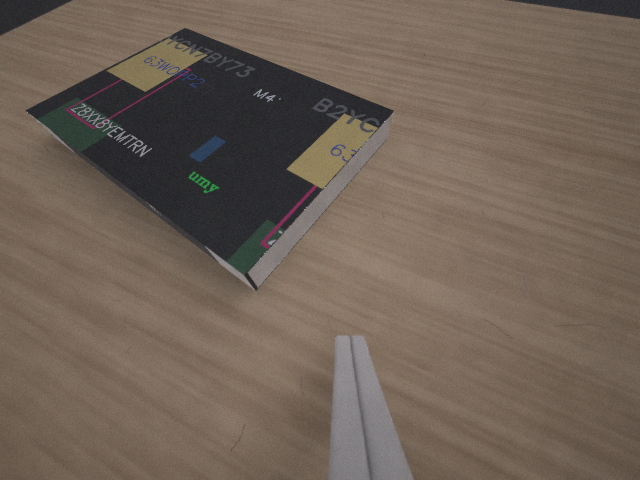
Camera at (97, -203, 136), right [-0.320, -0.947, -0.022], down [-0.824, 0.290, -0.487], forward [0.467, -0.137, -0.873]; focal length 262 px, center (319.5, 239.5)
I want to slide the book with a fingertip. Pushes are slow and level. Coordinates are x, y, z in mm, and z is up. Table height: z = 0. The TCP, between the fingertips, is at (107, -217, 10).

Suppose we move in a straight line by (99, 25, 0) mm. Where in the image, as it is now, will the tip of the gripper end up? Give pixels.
(250, 197)

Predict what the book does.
It slides along with almost no turn.

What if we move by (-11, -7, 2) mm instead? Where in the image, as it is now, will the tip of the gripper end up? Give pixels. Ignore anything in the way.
(374, 367)
